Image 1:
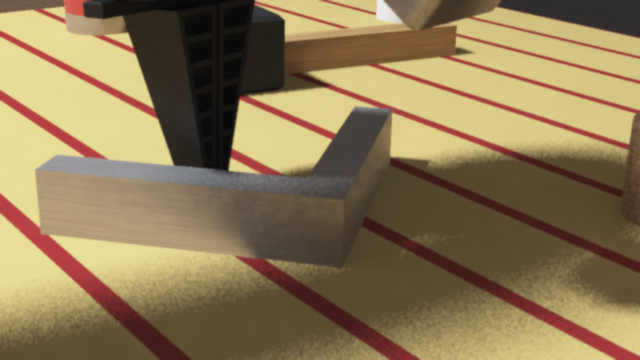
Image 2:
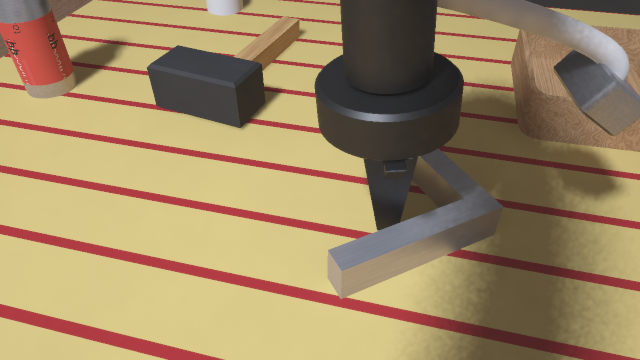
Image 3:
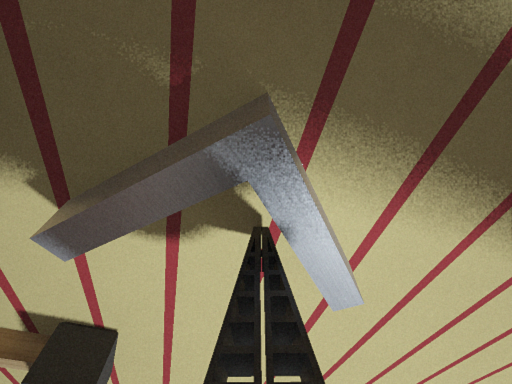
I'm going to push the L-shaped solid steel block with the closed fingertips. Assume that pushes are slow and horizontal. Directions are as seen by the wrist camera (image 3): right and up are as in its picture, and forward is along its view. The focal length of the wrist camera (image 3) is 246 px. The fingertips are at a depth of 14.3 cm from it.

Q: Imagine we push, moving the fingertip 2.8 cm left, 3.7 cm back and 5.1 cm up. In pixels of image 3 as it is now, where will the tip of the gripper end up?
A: (198, 132)

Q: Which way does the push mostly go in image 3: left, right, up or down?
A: up

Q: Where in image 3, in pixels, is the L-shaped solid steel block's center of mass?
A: (235, 209)

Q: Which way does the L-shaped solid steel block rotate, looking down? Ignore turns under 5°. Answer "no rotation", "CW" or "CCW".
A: no rotation
